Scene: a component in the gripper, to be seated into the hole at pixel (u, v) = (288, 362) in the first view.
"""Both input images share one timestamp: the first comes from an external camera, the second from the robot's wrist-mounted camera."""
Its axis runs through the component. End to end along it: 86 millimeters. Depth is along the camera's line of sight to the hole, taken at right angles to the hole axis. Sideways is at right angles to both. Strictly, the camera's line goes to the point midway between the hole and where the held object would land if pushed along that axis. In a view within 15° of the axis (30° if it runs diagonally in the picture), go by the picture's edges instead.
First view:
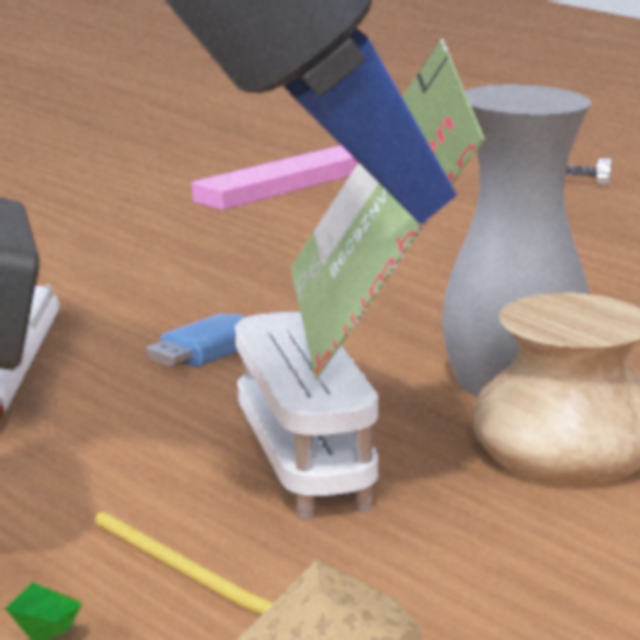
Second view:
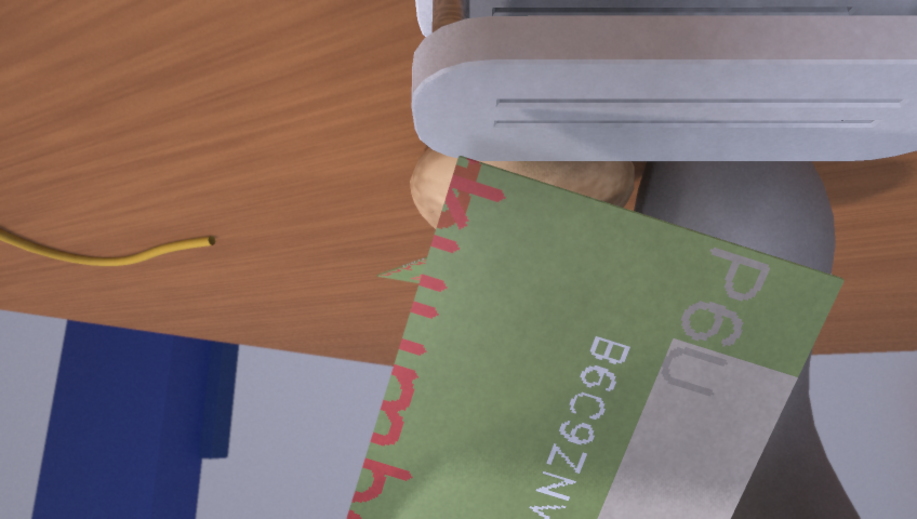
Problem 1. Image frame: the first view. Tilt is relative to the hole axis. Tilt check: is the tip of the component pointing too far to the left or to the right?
left

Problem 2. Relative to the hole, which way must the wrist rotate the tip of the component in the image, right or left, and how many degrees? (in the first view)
Right, 30 degrees

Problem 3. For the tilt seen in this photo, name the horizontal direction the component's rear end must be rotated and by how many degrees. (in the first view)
Left, 30°

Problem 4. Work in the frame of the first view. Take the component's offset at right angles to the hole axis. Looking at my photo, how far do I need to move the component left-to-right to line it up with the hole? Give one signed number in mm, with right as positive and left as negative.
-4 mm

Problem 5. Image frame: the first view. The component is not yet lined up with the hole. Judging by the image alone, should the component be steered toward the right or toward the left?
Toward the left

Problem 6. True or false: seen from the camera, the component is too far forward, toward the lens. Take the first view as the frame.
True

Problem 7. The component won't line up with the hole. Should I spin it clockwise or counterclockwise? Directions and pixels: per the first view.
Spin it 2° counterclockwise.

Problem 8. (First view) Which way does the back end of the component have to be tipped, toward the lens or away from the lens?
Away from the lens

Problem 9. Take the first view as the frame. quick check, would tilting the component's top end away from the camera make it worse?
no

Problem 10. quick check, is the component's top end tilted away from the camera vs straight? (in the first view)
no
